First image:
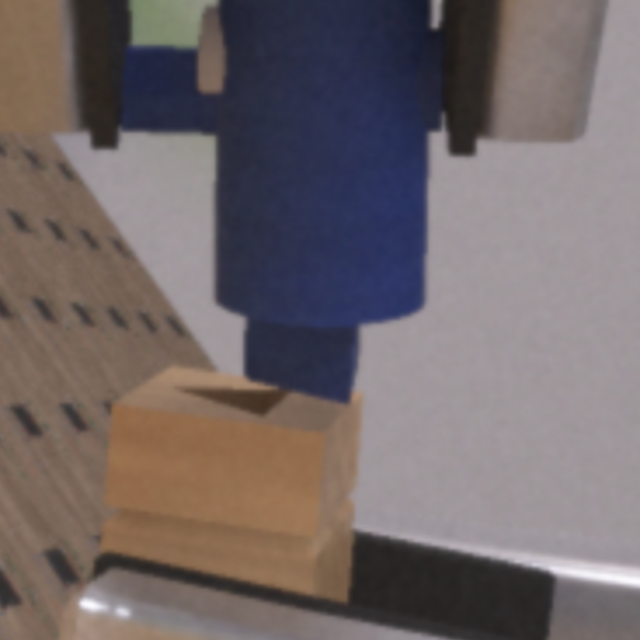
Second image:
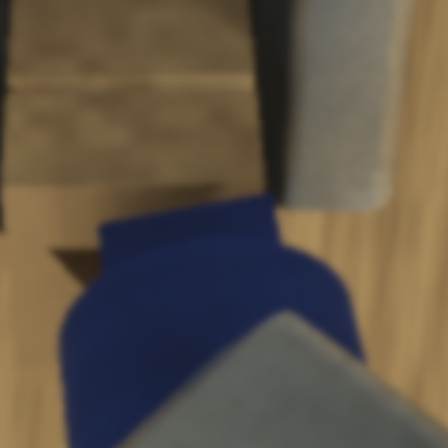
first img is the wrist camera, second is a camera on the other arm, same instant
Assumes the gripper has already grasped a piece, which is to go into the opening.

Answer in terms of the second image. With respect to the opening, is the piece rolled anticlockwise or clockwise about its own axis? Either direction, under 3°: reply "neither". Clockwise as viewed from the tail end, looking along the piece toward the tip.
anticlockwise

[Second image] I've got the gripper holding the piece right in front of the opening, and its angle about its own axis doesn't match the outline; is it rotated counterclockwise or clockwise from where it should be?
It's rotated 8° counterclockwise from where it should be.

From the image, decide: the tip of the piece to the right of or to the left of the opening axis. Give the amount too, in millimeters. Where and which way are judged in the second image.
right, 3.3 mm

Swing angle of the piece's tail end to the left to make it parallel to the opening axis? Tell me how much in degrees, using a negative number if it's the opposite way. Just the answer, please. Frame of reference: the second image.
5

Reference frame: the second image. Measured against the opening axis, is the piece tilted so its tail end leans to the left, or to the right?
right

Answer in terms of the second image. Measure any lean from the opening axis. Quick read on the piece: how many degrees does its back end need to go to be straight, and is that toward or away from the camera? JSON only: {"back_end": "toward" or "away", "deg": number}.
{"back_end": "toward", "deg": 2}

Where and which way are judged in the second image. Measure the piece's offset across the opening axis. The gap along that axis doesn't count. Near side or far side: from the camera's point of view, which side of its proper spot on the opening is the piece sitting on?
Near side
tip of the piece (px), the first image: (317, 384)
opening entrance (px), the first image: (243, 397)
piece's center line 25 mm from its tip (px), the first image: (323, 58)
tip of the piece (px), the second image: (190, 237)
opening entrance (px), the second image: (134, 280)
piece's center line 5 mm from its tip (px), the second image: (202, 308)
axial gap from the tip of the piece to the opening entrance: 2.5 mm
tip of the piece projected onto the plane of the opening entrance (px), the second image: (188, 204)
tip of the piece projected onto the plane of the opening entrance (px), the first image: (315, 417)

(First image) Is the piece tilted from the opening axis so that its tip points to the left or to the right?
right
